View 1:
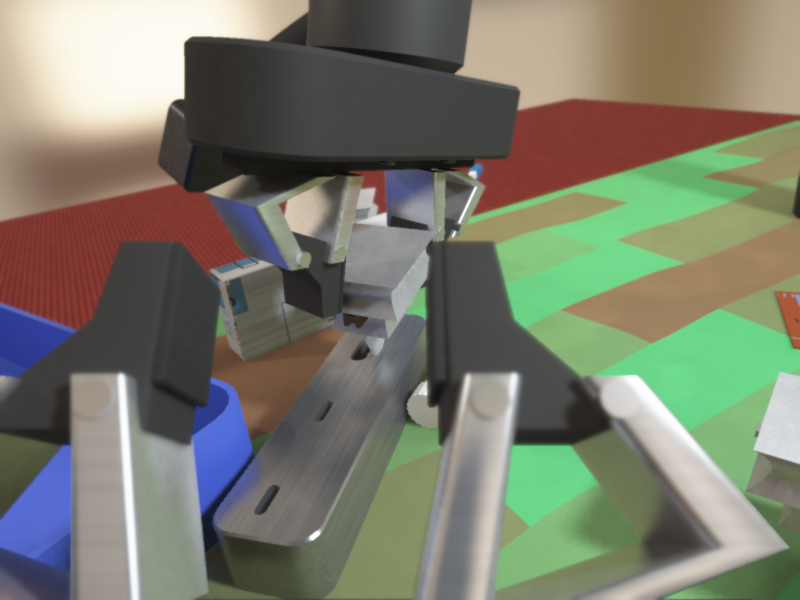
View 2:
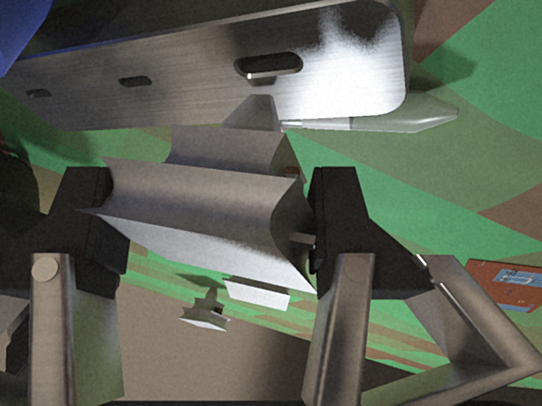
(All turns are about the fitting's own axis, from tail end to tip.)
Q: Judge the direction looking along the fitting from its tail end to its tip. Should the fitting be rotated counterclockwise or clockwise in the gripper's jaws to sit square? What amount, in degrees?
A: 17.2° clockwise
